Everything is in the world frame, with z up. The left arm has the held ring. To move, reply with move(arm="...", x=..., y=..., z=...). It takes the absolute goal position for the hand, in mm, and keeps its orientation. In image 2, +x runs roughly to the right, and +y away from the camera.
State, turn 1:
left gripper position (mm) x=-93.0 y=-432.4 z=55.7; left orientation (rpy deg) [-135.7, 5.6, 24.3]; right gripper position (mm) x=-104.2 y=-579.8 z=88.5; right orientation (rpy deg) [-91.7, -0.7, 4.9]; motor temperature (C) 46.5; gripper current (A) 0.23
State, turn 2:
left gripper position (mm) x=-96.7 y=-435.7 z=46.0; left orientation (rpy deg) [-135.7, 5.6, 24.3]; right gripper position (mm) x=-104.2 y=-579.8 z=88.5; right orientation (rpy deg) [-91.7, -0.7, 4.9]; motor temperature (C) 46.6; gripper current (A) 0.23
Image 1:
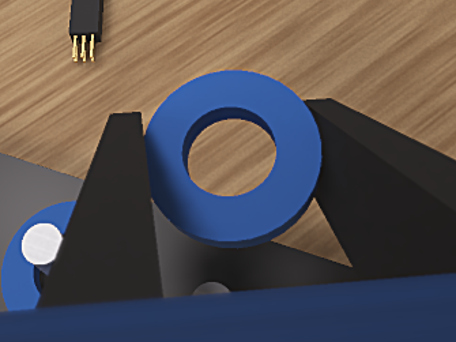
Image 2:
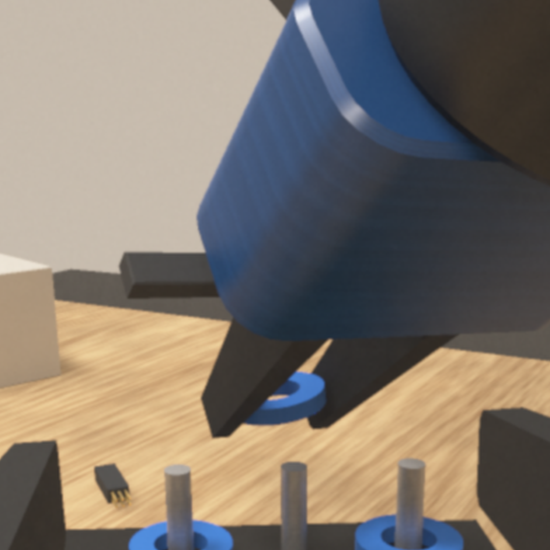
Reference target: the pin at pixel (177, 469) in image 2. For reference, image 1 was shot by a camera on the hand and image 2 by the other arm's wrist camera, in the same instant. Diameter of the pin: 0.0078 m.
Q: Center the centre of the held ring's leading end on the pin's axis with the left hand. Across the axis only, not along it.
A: move(arm="left", x=-127.2, y=-458.6, z=46.0)

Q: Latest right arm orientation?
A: [-91.7, -0.7, 4.9]
